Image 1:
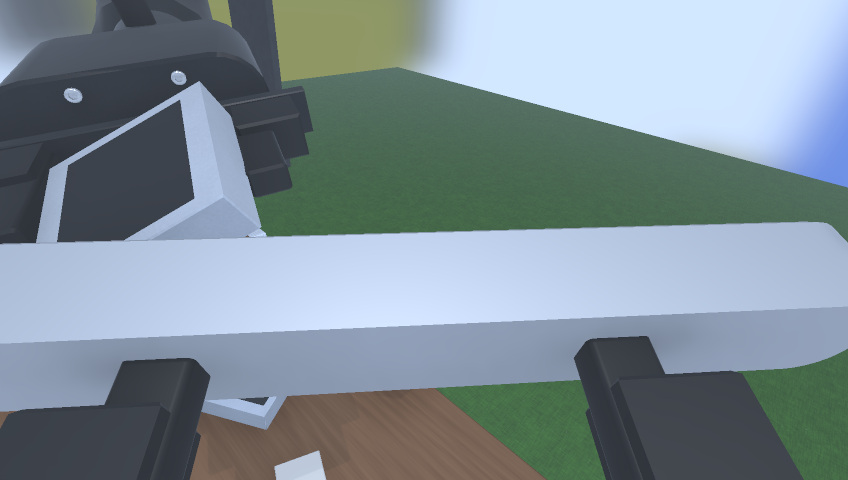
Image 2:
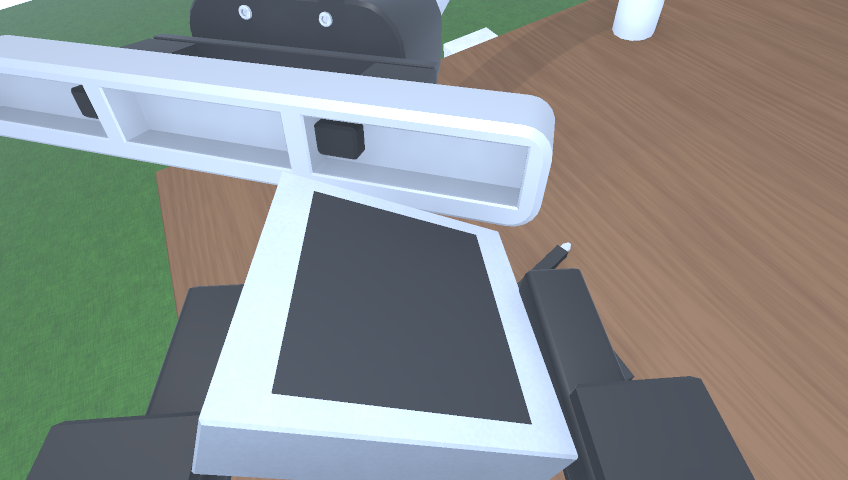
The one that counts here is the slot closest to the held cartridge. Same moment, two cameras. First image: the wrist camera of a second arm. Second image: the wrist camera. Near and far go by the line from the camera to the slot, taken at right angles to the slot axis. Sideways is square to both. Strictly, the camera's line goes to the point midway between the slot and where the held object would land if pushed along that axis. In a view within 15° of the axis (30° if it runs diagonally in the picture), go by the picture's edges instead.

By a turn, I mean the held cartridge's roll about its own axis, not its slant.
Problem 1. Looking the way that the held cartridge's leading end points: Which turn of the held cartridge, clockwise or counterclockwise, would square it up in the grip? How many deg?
21 degrees counterclockwise
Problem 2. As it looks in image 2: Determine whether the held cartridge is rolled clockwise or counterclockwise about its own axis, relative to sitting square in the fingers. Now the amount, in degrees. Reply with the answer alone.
21 degrees clockwise
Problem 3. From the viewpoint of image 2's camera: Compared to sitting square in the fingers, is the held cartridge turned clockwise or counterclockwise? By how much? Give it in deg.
21 degrees clockwise
